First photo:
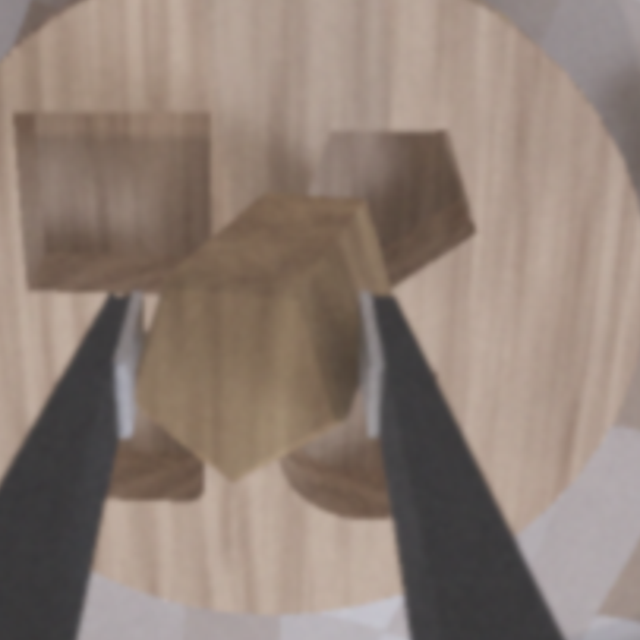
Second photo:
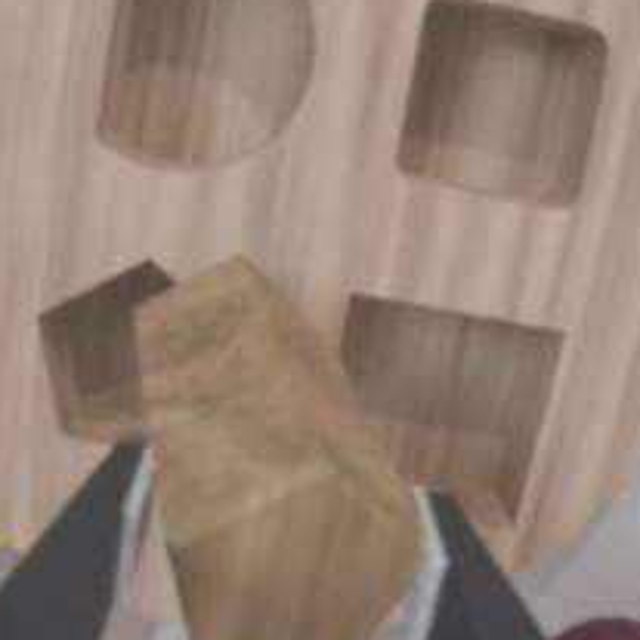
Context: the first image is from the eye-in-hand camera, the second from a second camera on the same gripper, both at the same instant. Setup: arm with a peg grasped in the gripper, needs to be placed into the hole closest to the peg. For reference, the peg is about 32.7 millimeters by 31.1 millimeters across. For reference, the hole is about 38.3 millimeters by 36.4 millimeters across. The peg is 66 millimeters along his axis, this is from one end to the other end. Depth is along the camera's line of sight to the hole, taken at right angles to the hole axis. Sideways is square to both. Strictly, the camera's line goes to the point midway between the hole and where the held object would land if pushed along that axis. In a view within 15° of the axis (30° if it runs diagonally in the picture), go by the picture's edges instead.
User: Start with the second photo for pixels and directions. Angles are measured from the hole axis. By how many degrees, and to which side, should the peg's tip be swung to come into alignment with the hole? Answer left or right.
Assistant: 14 degrees, right

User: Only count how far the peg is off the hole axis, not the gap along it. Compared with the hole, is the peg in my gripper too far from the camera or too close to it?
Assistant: It's too close to the camera.

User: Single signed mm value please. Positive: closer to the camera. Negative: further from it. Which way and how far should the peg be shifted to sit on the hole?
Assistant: -11.8

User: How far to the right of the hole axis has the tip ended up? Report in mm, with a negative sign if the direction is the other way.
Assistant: 13.1

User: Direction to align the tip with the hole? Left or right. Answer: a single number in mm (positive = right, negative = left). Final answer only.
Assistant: -13.1

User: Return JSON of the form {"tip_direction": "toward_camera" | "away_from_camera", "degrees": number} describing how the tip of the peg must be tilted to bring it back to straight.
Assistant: {"tip_direction": "away_from_camera", "degrees": 7}

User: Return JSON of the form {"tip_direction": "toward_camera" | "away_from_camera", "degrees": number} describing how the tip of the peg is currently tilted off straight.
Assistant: {"tip_direction": "toward_camera", "degrees": 7}

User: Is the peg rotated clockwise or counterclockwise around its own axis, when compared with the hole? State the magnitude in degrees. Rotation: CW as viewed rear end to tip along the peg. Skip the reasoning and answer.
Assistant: 0°
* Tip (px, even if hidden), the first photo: (313,262)
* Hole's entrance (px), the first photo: (387,206)
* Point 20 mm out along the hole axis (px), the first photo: (398,245)
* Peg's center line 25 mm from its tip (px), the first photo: (289,297)
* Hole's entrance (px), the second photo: (134,365)
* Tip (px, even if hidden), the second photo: (223,342)
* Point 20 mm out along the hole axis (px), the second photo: (117,398)
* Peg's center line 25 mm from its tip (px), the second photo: (244,414)
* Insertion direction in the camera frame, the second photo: [0.02, -0.31, 0.95]
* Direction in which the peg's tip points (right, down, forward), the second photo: [-0.16, -0.49, 0.86]
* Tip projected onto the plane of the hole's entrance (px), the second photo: (225,332)
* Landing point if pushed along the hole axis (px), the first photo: (312,247)

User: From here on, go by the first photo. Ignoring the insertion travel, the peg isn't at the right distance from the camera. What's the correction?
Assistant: Bring it closer to the camera.

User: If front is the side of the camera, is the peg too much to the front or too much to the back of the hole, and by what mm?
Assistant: Too much to the back, 5.9 mm.
